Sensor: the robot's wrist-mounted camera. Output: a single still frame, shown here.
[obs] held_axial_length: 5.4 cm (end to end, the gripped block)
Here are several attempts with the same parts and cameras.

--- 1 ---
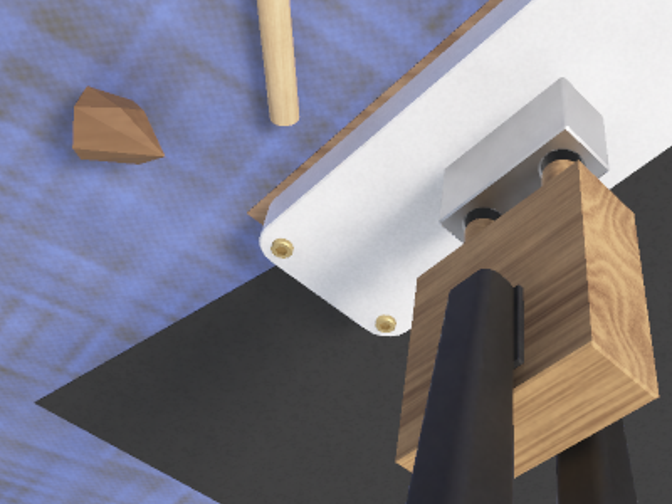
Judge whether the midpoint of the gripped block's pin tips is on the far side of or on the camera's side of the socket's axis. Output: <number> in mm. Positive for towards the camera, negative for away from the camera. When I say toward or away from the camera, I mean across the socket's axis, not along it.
0.0
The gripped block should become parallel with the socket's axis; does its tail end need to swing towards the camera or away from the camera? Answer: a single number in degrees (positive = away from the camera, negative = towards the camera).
0
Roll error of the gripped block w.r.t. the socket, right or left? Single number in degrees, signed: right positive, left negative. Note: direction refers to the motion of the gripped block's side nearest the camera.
0

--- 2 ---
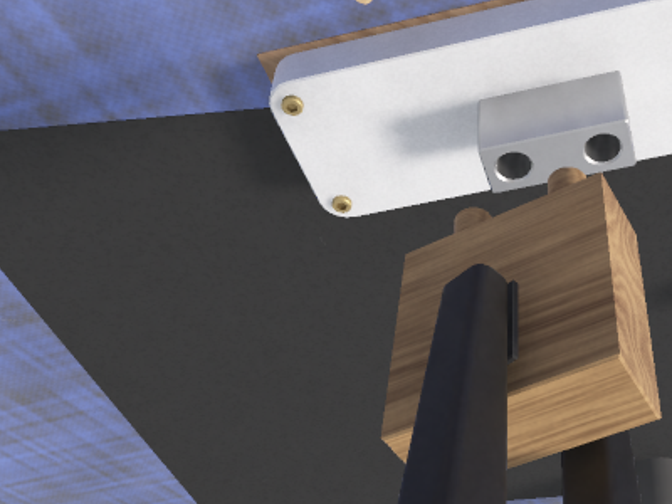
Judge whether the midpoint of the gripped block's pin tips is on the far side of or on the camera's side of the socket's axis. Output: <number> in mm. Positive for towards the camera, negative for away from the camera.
13.3
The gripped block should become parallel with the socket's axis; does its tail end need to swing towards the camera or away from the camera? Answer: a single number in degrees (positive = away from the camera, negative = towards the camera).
6
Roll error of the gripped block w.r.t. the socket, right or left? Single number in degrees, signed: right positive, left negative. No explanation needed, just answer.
-14

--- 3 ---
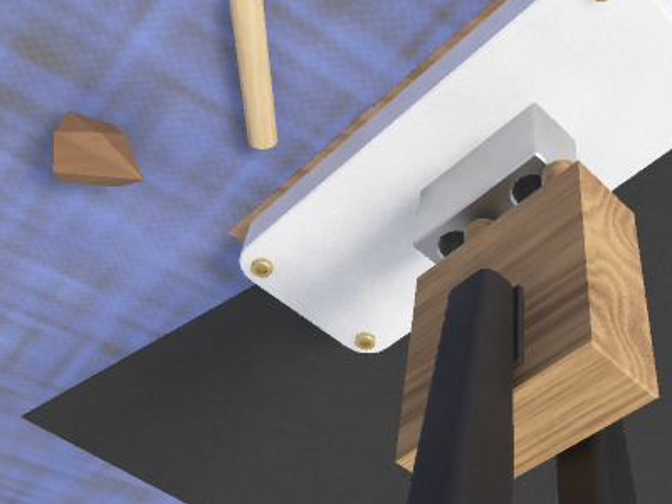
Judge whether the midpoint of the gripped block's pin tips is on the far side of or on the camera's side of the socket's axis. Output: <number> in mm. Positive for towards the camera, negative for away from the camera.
5.2
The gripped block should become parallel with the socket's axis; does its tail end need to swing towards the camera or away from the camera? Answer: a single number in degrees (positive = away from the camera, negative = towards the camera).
0
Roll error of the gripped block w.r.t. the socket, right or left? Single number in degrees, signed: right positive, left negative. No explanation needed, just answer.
0

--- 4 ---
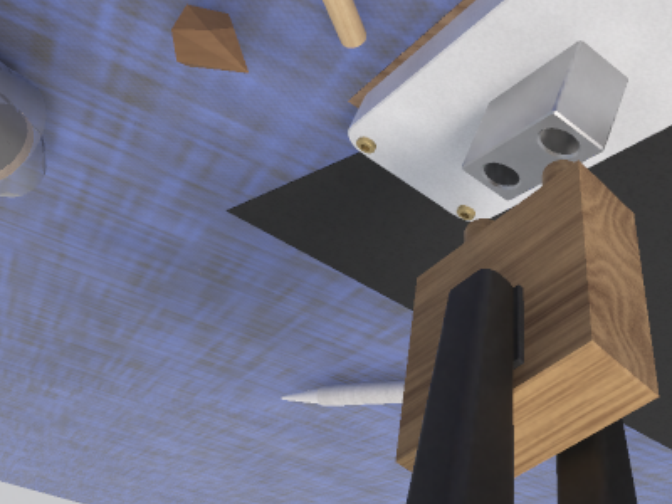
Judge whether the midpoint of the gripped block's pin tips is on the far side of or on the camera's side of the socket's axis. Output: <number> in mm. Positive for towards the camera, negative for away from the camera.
3.6
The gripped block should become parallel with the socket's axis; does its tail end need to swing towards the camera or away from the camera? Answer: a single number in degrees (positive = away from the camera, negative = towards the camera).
24
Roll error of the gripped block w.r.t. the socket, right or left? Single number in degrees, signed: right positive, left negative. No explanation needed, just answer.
8

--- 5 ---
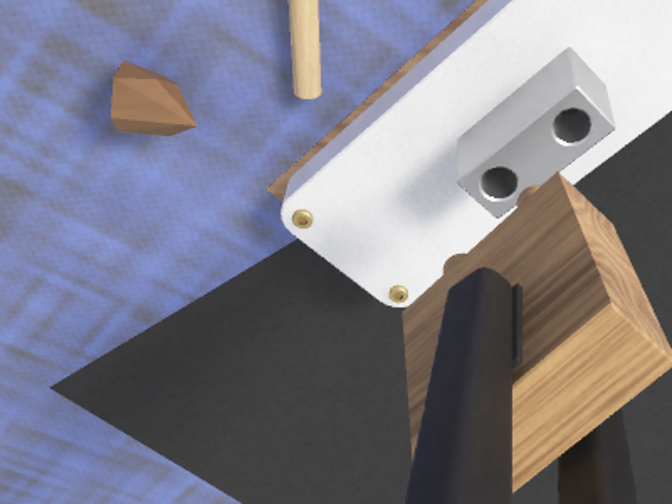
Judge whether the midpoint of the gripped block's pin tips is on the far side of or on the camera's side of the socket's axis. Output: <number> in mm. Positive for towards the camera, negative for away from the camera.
-4.3
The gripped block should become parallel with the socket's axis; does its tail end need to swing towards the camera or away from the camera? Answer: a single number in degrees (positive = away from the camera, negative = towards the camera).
7
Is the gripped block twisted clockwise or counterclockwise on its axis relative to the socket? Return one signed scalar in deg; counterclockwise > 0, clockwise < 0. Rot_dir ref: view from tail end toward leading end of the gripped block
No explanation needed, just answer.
1
